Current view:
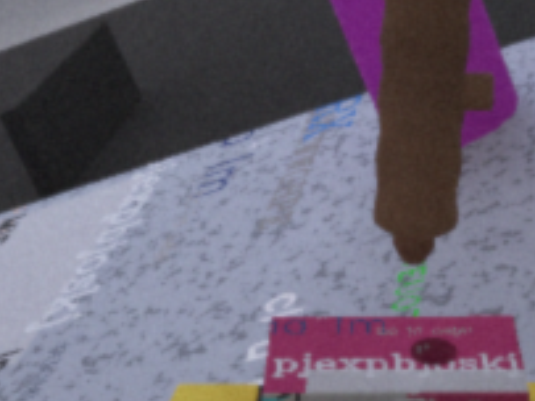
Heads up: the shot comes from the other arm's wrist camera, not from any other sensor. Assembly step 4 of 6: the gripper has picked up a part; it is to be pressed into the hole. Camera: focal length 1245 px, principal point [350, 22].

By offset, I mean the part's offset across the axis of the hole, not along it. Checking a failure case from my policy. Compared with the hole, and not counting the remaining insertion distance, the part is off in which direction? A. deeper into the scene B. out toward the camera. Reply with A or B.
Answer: A

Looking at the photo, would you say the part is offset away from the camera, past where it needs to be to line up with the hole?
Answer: Yes

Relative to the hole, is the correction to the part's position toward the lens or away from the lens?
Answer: Toward the lens

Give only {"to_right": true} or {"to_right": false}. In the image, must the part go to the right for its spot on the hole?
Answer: {"to_right": true}

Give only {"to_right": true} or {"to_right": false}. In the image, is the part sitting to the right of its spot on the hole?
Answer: {"to_right": false}

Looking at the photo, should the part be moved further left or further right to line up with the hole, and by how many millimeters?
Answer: Further right, 2.2 mm

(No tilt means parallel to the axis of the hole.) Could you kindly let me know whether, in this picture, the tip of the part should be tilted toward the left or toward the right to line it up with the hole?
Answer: The tip should be tilted toward the right.
